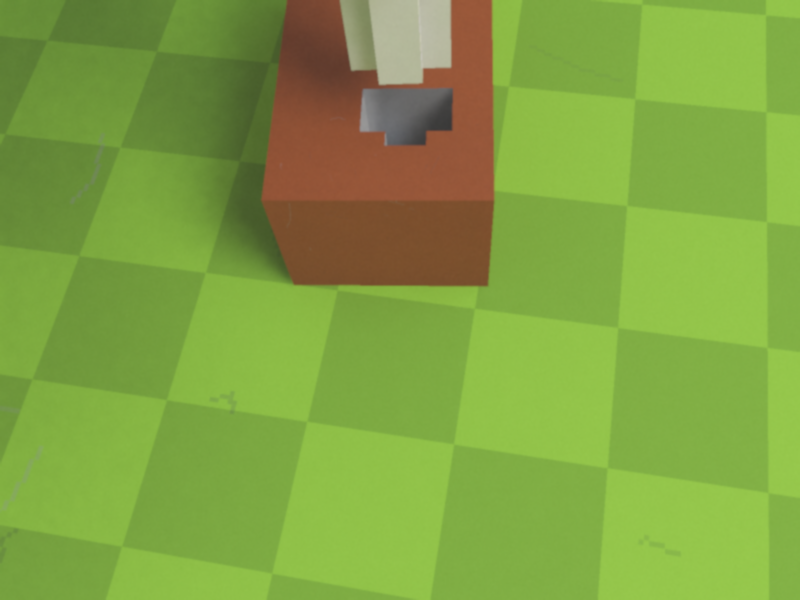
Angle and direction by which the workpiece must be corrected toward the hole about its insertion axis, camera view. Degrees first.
2° clockwise
